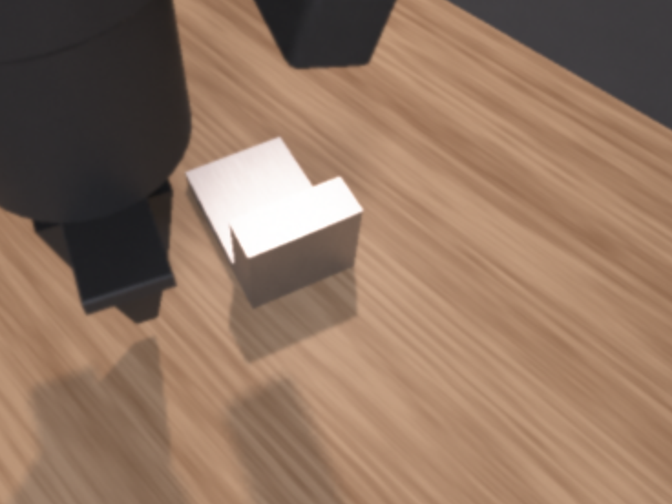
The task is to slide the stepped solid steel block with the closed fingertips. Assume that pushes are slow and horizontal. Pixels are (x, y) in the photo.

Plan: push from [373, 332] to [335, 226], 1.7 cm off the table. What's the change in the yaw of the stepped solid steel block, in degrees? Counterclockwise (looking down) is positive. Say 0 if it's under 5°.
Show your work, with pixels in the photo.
In the photo, it goes mostly up.
The center of mass is at [279, 226].
The push's line passes right of the center of mass.
Pushing up, right of the center of mass, turns it counterclockwise.
Answer: 18
